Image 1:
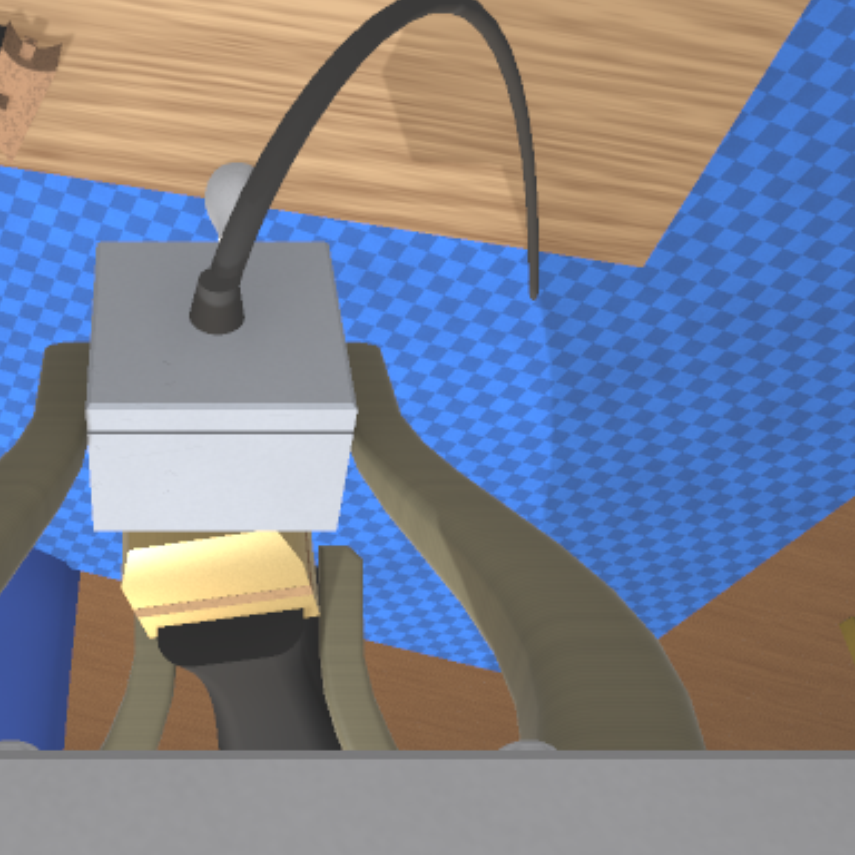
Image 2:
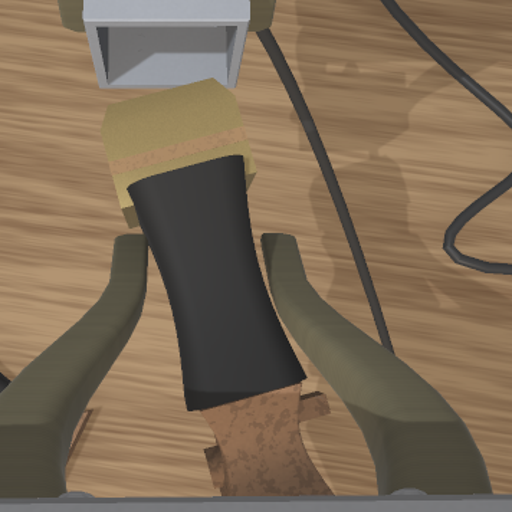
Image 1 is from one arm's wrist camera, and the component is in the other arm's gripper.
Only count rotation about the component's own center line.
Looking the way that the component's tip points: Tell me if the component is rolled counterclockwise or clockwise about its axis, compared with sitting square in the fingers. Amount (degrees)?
0°

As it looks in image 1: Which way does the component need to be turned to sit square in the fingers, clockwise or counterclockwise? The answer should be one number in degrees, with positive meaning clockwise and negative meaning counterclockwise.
0

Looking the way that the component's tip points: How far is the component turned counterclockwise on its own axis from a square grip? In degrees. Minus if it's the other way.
0
